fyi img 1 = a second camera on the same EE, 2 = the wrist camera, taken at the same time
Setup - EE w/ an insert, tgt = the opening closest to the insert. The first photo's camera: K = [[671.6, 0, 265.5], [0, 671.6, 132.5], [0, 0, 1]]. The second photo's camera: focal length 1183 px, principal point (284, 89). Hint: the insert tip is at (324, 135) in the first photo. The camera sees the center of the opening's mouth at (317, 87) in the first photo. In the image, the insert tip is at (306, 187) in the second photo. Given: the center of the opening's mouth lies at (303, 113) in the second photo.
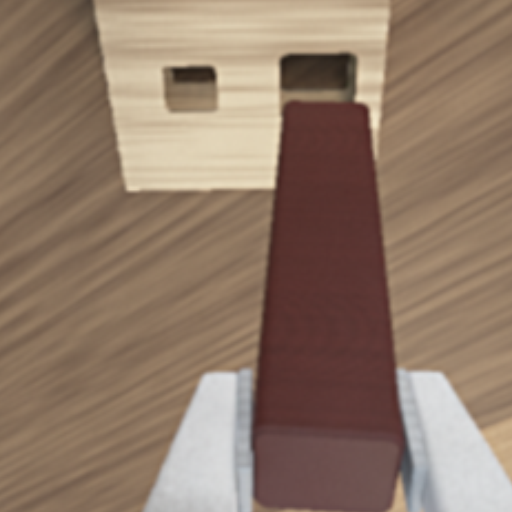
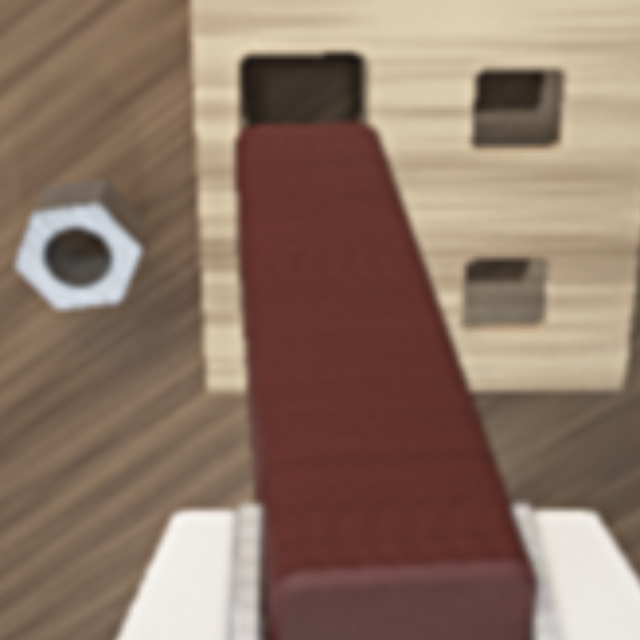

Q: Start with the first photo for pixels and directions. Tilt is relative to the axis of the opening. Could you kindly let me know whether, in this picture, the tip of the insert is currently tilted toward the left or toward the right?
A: The tip is tilted toward the right.

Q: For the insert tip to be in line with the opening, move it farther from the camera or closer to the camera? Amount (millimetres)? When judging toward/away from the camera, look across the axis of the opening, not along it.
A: 1.2 mm farther

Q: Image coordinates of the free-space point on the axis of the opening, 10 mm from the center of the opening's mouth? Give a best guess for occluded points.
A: (319, 103)

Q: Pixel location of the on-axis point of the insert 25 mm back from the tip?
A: (324, 188)

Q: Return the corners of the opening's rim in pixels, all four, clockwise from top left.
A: (278, 53), (359, 52), (354, 119), (279, 121)

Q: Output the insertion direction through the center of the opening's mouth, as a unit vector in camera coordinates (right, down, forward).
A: [0.00, -0.56, 0.83]

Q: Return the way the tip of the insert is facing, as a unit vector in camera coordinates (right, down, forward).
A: [0.07, -0.56, 0.82]

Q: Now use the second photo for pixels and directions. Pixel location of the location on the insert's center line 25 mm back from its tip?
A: (321, 260)

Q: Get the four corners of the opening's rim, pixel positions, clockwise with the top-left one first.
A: (236, 52), (370, 51), (368, 171), (240, 172)

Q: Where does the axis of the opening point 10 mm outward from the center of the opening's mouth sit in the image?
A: (304, 134)

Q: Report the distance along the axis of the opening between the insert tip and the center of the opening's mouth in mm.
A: 30.1 mm

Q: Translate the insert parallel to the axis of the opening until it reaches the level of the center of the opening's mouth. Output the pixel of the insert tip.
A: (304, 118)

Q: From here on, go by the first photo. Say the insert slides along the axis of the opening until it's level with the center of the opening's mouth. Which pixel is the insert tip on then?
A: (317, 84)
